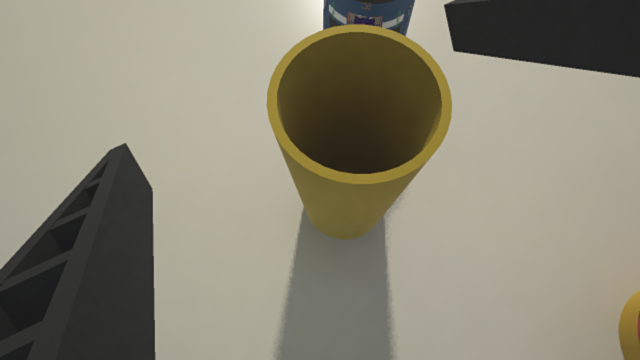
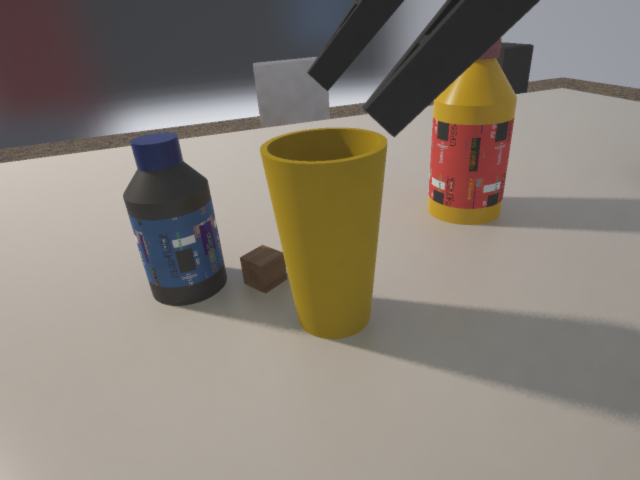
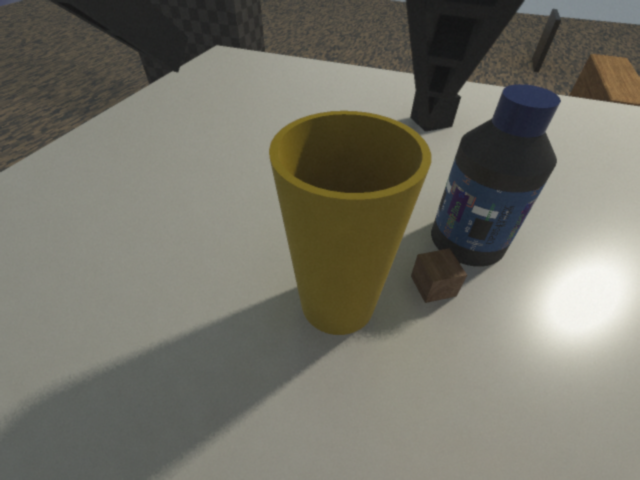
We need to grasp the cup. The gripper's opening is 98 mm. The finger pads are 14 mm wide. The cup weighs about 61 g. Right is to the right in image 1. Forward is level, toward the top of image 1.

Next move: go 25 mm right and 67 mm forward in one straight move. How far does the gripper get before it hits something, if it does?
All the way
